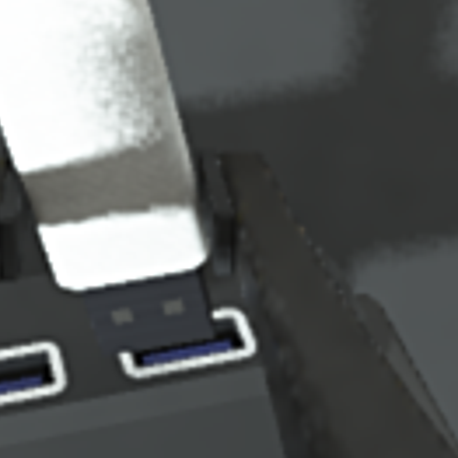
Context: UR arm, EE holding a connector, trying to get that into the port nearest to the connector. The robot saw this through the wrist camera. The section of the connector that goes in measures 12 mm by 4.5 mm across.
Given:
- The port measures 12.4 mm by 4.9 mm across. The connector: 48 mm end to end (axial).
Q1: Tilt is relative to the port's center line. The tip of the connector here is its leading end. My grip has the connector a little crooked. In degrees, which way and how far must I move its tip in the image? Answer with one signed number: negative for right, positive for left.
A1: 12°

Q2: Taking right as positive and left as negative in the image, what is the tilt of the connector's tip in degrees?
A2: 12°

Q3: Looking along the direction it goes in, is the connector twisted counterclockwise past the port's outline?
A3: No.

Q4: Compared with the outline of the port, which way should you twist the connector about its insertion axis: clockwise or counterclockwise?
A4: Twist it counterclockwise.

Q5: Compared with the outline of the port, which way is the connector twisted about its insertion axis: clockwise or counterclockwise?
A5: It's twisted clockwise.

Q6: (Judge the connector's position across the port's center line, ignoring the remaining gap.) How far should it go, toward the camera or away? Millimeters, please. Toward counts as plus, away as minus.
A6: -3 mm

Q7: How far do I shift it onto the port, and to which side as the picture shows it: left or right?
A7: 3 mm to the right

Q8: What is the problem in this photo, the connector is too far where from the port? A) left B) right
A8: A

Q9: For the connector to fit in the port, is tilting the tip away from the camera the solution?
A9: No

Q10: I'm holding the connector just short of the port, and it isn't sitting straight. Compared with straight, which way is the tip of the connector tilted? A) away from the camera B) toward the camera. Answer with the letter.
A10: A

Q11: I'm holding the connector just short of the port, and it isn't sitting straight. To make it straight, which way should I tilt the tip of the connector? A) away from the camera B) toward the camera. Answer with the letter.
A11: B
